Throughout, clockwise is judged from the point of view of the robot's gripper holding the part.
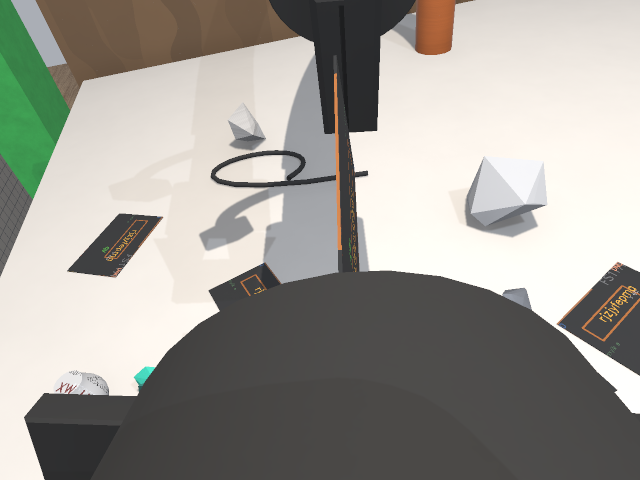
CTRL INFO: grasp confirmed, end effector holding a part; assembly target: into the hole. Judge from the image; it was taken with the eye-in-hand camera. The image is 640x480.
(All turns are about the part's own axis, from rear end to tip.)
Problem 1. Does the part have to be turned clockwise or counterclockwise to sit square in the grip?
clockwise

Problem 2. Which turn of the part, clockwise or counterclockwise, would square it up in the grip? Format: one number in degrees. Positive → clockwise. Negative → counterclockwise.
10
